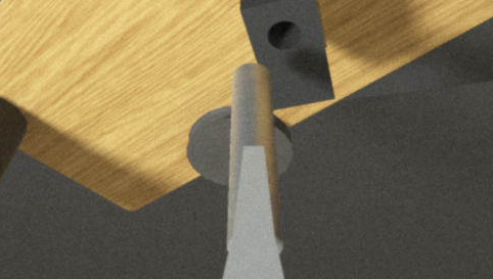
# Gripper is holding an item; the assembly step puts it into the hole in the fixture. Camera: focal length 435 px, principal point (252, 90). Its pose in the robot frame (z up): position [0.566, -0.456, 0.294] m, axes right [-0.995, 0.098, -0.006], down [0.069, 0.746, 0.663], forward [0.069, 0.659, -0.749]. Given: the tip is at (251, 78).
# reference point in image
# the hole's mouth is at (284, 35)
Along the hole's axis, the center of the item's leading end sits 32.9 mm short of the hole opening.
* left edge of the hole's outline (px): (267, 36)
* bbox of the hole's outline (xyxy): [267, 21, 301, 49]
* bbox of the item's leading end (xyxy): [232, 62, 270, 92]
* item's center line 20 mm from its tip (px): (252, 108)
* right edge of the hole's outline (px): (301, 35)
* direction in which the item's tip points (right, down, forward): [-0.01, -0.65, 0.76]
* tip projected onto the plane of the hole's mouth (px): (252, 35)
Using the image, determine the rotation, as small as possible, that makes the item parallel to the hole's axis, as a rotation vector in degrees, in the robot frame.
[-1, 1, 0]
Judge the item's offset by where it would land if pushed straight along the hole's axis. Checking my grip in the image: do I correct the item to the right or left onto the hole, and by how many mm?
Right, 16.1 mm
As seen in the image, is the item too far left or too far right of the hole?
Too far left
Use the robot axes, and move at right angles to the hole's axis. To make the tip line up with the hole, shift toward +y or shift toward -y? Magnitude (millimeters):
1.4 mm +y
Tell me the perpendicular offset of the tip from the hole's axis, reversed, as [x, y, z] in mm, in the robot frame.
[-16.1, 1.4, 0.0]
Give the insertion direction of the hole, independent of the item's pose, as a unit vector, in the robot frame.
[0.00, 0.00, -1.00]
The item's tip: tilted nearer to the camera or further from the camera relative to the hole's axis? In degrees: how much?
1° further
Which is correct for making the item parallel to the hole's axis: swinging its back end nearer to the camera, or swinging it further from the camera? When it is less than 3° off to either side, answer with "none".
none
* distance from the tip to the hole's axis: 16.1 mm
